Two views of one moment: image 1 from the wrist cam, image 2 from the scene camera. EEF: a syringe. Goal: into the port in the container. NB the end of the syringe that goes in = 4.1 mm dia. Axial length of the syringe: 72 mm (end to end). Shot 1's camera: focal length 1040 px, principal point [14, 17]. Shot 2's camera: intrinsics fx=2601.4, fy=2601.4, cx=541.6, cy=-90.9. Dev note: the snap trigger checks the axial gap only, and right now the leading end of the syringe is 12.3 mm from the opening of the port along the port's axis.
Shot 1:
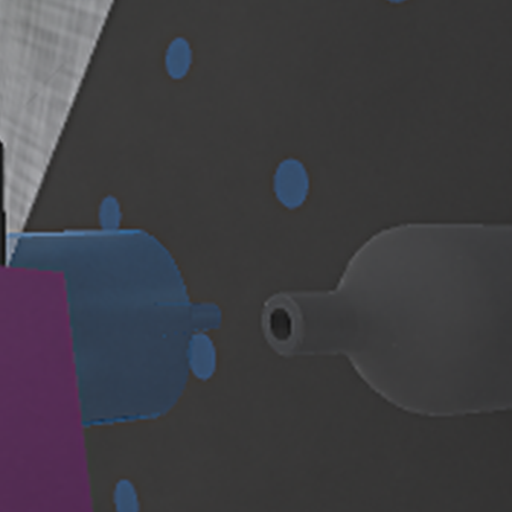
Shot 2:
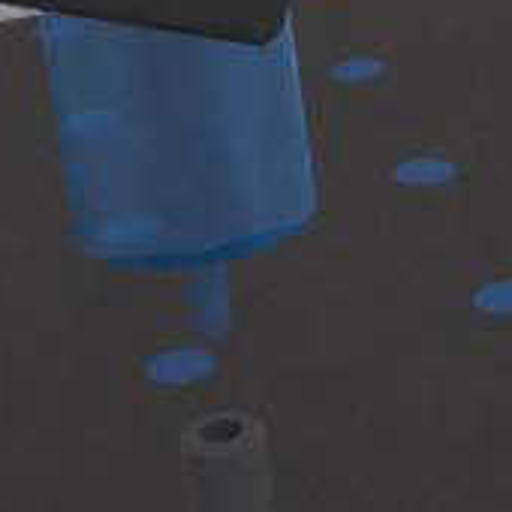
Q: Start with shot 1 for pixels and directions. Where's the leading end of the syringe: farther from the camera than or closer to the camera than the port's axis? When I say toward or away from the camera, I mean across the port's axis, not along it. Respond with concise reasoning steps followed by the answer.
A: Shot 1: tip at [213, 316], port at [280, 324]
Shot 2: tip at [214, 329], port at [221, 430]
Let g be the gap along the axis, d the offset away from shot 1's camera, and s the offset downward in shot 1
s ≈ -1.5 mm
In shot 1 it looks 8.7 mm out along the axis: 0.75 g + 0.66 d = 8.7
In shot 2 it looks 0.7 mm across the axis (right is positive): 0.61 d - 0.79 s = 0.7
Solving: g = 12.3 mm, d = -0.8 mm
=> Closer

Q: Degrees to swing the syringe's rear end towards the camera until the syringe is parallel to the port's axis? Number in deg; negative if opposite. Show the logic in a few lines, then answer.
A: Tip at [213, 316]
20 mm back along its center line: [88, 325]
If it were straight, that would be at [88, 320]
The difference has a component of 0.7 px farther from the camera
At about 4.11 px/mm, that's 0.7 / 4.11 = 0.2 mm
Its rear end leans asin(0.2 / 20) = 1° that way, so its tip points closer to the camera
=> 1

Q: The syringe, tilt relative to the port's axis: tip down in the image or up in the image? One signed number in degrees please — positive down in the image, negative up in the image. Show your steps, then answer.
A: Tip at [213, 316]
20 mm back along its center line: [88, 325]
If it were straight, that would be at [88, 320]
The difference has a component of 4.5 px down in the image
At about 8.17 px/mm, that's 4.5 / 8.17 = 0.6 mm
Its rear end leans asin(0.6 / 20) = 2° that way, so its tip points up in the image
=> -2

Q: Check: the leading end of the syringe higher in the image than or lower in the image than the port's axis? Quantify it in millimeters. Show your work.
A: Tip at [213, 316], port at [280, 324]
Gap along the axis ≈ 12.3 mm
Pushed straight in, it lands at [283, 313]
Its miss has a component of 10.9 px up in the image
Scale that way ≈ 7.38 px/mm
Offset = 10.9 / 7.38 = 1.5 mm
=> Higher, 1.5 mm
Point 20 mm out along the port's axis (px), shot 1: [165, 329]
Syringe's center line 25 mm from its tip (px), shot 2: [179, 99]
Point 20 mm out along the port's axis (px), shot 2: [197, 255]
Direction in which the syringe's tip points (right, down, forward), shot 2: [0.10, 0.95, 0.30]
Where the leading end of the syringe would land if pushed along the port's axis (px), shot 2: [229, 436]
